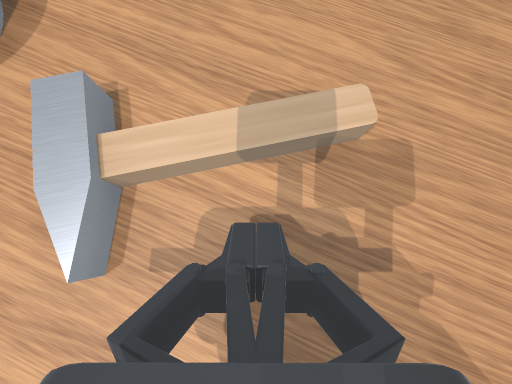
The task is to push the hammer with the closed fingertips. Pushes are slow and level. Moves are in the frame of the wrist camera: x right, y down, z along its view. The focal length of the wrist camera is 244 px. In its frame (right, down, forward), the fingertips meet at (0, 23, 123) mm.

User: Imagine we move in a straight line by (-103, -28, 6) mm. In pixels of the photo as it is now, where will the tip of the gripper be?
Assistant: (62, 184)

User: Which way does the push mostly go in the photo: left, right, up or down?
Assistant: left

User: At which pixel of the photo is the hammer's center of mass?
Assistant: (94, 157)

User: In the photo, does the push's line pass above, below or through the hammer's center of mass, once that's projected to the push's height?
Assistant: Below it

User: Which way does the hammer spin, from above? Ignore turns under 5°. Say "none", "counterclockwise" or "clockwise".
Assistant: clockwise

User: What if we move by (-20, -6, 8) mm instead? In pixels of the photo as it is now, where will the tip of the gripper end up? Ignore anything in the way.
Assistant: (218, 224)

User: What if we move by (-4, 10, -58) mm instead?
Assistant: (241, 320)
